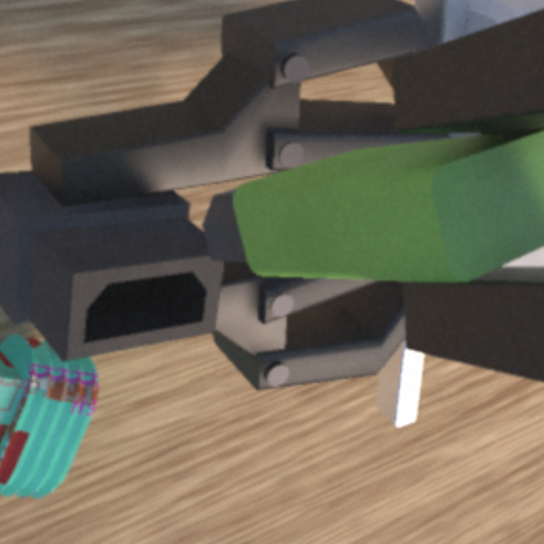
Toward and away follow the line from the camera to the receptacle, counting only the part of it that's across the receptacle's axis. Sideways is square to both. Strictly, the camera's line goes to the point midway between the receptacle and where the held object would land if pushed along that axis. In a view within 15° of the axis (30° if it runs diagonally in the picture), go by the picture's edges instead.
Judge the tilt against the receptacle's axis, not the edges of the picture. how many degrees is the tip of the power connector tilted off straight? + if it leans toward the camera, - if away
-16°
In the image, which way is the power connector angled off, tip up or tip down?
Tip down
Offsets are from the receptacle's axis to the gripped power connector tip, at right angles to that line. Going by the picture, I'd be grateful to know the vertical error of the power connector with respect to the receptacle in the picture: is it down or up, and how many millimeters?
Up, 19.8 mm
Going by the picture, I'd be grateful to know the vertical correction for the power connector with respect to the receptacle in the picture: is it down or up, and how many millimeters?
Down, 19.8 mm
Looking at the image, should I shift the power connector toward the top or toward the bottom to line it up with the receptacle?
Shift it toward the bottom of the image.
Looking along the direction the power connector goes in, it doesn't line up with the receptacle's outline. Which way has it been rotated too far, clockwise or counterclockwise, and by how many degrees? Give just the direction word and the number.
counterclockwise 10
